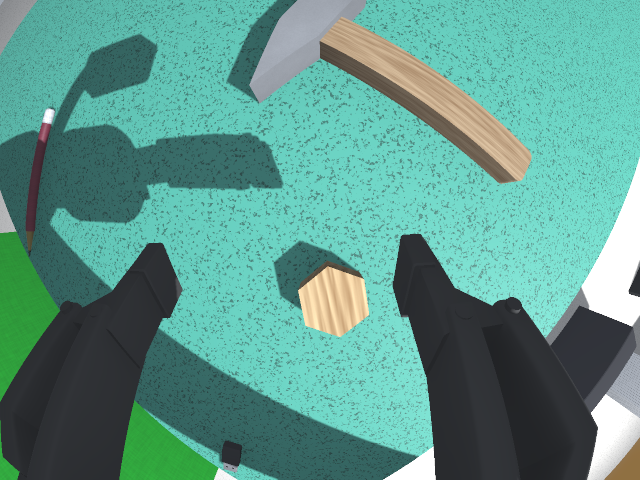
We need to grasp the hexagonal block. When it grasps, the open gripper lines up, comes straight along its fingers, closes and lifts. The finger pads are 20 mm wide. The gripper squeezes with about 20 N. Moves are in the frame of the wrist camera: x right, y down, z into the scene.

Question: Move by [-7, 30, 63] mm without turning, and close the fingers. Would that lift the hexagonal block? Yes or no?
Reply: No
